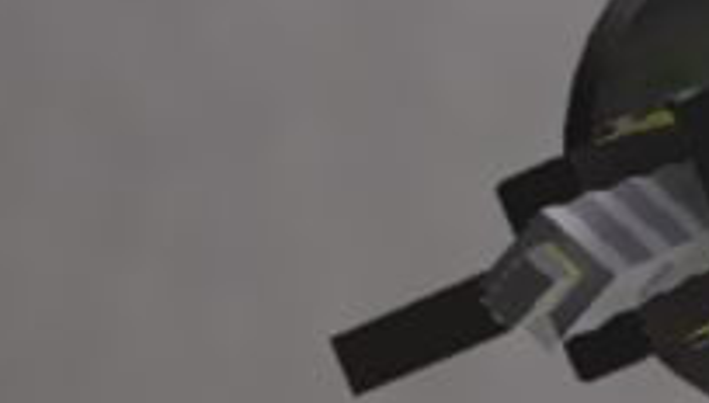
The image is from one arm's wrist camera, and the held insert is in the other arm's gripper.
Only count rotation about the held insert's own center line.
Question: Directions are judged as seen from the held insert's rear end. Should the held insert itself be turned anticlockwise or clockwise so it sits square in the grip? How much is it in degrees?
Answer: anticlockwise, 24.9 deg

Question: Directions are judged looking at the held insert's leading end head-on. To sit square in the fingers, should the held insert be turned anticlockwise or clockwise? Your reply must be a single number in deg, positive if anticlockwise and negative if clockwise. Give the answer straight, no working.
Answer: -24.9

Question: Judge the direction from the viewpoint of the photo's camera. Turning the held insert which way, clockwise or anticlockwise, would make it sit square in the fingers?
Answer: clockwise

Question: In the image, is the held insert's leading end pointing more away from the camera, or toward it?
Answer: toward
